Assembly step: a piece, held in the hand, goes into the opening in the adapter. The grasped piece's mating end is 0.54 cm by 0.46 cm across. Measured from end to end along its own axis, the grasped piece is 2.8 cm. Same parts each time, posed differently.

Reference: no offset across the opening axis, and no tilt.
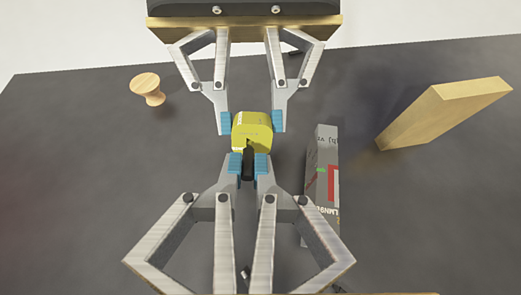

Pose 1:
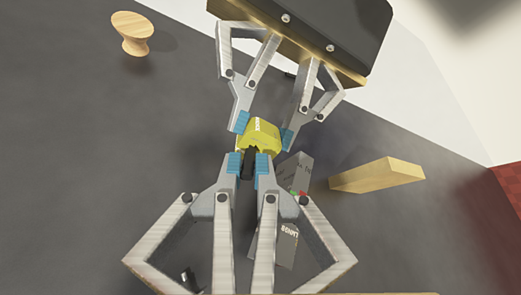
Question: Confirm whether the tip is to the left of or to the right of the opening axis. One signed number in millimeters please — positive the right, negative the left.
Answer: -3
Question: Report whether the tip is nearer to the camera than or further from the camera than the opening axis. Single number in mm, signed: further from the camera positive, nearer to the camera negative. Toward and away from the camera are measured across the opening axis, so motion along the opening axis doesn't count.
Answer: -2
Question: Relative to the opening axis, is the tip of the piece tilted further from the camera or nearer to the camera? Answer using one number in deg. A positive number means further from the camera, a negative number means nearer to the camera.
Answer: 3
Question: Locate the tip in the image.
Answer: [251, 146]
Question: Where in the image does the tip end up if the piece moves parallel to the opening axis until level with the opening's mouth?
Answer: [251, 146]
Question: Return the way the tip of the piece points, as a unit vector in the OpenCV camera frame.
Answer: [0.06, -0.61, 0.79]

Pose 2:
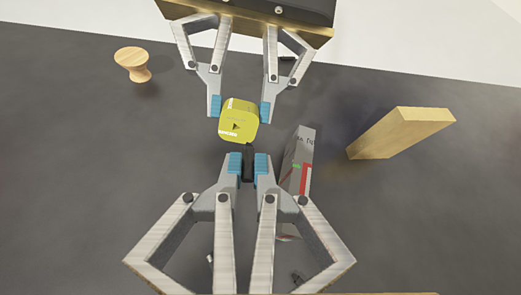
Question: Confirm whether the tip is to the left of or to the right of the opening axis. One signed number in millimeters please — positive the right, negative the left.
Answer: 10
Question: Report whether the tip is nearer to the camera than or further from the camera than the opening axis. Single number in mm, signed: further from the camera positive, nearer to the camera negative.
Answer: 0
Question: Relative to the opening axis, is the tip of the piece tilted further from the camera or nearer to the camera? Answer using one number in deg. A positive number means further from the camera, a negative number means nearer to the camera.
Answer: -9
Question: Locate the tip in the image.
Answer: [248, 143]
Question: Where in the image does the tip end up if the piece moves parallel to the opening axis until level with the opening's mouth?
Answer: [248, 128]
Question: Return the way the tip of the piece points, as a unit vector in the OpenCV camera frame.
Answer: [-0.03, -0.75, 0.66]
